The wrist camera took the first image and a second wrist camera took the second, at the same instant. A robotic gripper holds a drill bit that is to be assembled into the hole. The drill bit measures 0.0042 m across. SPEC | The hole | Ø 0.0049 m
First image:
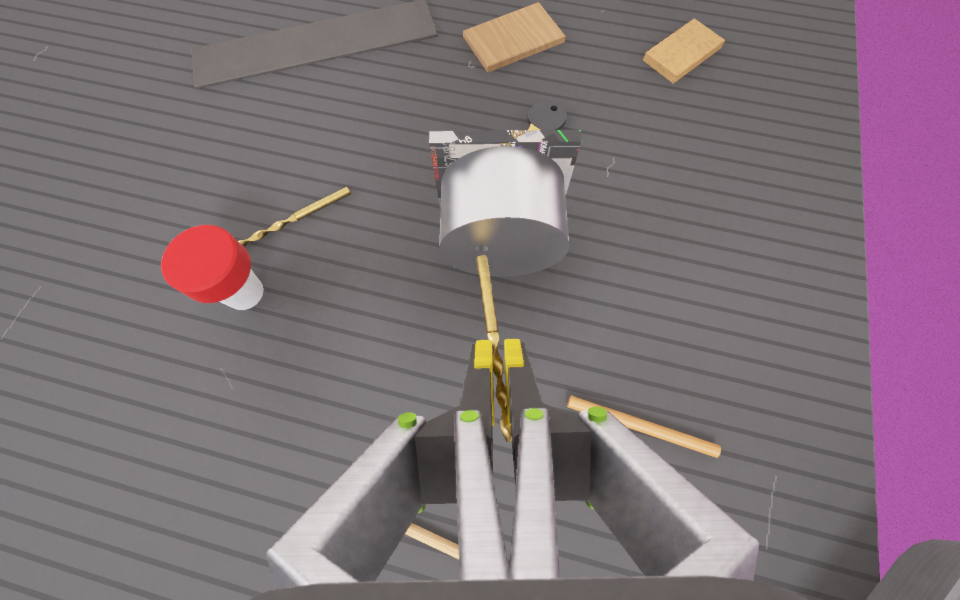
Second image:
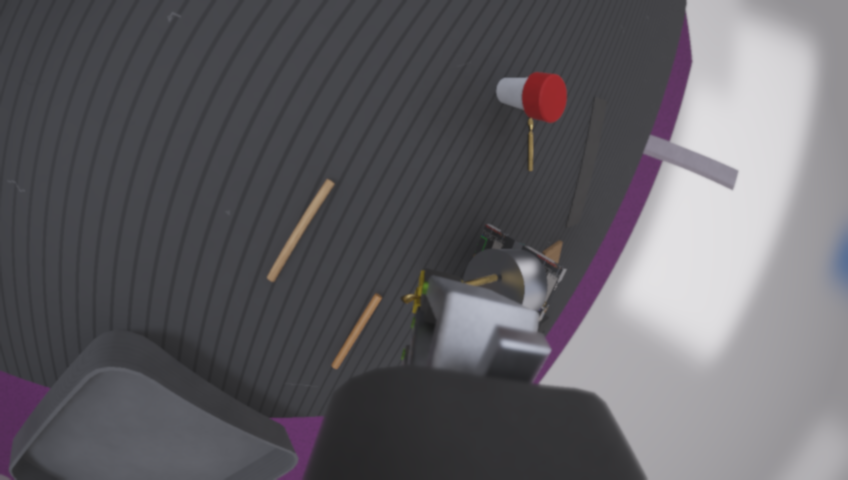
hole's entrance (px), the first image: (481, 248)
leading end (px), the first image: (481, 257)
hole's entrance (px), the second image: (498, 277)
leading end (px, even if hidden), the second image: (495, 277)
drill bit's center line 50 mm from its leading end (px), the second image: (431, 293)
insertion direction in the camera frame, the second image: [0.76, 0.04, 0.64]
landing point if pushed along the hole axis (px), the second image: (498, 277)
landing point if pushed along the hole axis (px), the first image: (481, 248)
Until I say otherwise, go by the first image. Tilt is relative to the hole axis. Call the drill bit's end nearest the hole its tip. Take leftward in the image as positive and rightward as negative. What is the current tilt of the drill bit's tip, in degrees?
7°
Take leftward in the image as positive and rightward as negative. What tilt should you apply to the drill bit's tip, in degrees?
-7°
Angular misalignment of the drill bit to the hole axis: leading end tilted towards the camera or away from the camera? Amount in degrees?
0°
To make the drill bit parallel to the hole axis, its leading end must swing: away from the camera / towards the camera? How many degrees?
0°
